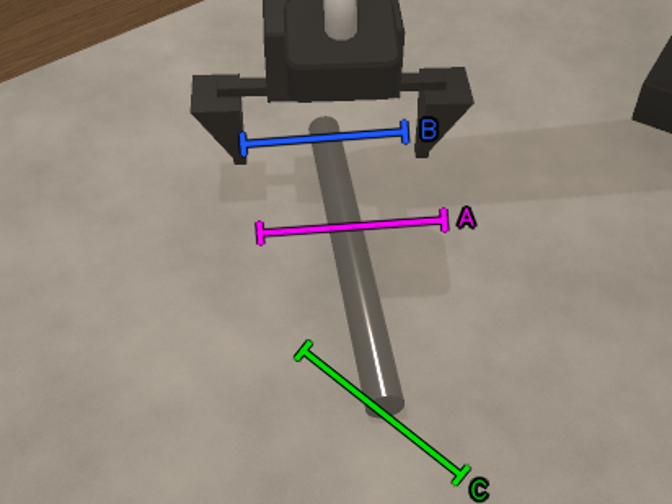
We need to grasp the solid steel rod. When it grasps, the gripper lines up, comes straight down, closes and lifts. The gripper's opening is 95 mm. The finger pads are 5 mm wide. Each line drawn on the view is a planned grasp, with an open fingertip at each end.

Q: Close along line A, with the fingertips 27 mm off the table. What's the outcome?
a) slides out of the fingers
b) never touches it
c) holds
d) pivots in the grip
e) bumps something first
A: b
